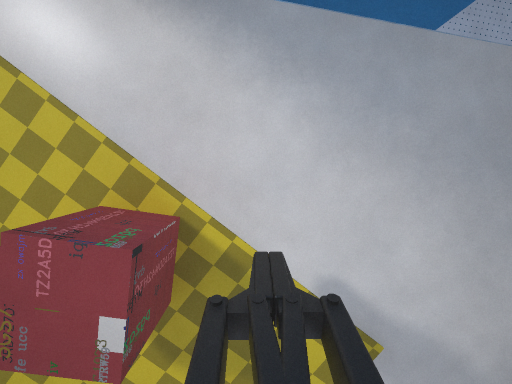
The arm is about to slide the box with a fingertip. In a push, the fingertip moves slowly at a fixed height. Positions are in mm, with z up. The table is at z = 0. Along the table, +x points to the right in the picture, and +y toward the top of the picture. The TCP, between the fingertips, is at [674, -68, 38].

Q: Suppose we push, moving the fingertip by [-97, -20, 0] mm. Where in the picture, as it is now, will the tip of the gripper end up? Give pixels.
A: [85, 300]

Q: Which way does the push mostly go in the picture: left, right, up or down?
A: left

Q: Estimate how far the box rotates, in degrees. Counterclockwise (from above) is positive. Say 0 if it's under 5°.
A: -25
